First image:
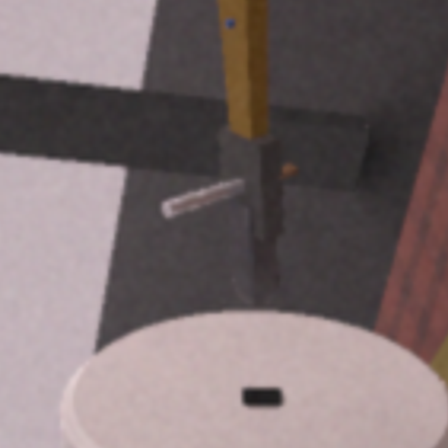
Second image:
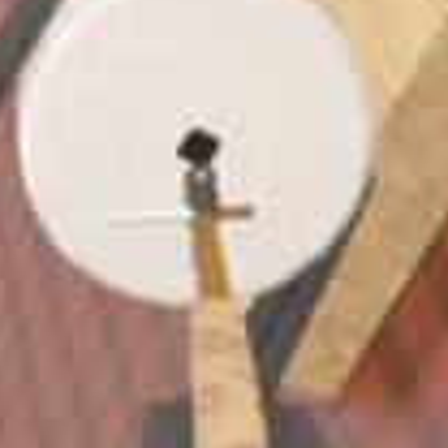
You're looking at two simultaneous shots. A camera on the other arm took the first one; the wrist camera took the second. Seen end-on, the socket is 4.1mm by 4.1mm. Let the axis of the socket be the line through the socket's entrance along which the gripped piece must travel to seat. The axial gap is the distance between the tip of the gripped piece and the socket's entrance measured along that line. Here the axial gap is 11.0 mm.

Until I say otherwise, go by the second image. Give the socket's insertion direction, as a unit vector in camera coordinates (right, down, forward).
[-0.08, -0.32, 0.94]
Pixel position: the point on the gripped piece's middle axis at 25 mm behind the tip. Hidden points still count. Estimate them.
[207, 252]
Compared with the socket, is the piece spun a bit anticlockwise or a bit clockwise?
anticlockwise
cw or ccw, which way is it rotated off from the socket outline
ccw
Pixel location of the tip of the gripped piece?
[199, 178]
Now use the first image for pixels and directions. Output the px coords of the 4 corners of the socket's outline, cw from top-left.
[241, 386], [281, 387], [283, 407], [243, 406]
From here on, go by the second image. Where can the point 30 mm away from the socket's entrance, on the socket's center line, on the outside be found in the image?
[227, 240]
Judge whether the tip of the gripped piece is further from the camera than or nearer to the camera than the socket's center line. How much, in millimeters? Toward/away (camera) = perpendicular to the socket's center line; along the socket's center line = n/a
0.5 mm nearer
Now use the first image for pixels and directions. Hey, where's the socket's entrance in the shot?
[262, 396]
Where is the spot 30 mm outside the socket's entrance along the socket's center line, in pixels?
[273, 117]
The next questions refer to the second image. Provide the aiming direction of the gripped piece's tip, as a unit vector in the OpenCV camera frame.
[-0.01, -0.29, 0.96]
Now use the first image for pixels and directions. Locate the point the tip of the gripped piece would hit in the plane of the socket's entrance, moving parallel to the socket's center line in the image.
[253, 398]
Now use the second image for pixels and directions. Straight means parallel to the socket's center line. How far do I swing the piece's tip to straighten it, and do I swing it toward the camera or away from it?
2.9°, toward the camera
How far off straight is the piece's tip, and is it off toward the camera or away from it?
2.9°, away from the camera
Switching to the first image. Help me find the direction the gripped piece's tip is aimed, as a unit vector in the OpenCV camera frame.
[0.06, 0.89, 0.45]
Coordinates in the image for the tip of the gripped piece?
[256, 301]
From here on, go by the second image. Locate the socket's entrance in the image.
[199, 148]
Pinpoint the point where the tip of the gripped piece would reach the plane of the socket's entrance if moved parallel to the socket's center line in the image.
[190, 147]
